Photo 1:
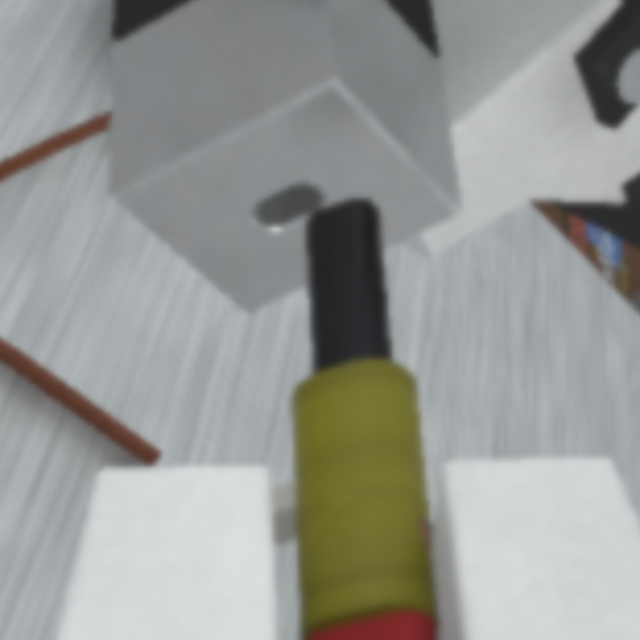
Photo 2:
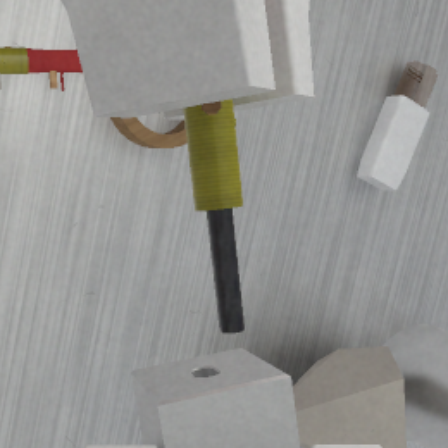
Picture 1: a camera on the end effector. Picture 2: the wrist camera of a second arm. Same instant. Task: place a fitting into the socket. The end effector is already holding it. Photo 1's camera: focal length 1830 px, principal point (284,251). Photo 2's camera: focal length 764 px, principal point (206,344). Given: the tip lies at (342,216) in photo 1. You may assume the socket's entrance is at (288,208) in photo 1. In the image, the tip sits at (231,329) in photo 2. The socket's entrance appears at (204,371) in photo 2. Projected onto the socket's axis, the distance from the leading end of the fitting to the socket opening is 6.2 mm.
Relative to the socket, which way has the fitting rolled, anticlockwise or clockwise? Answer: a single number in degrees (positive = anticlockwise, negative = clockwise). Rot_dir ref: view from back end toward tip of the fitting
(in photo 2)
-10.2

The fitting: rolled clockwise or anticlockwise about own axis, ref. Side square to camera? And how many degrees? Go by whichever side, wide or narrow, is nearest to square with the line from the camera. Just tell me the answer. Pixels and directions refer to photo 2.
5.7° anticlockwise

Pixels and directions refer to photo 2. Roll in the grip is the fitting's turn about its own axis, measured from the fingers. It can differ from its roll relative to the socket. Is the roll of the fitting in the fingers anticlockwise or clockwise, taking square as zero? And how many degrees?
25.8° anticlockwise

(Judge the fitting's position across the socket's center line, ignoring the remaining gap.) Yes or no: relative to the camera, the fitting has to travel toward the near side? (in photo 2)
No

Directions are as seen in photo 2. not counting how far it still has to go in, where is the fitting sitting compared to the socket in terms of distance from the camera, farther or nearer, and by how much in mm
nearer, 5.1 mm

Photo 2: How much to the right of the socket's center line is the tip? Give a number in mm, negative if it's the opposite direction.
+4.2

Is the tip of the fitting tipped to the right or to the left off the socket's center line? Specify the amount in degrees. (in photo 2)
1.9° left
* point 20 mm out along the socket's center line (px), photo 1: (303,437)
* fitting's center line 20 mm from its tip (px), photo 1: (358,459)
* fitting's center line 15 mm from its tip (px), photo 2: (218,208)
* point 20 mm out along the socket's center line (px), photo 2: (182,221)
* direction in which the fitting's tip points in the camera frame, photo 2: [0.11, 0.97, 0.20]
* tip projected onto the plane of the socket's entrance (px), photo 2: (238,377)
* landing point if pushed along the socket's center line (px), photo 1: (336,150)
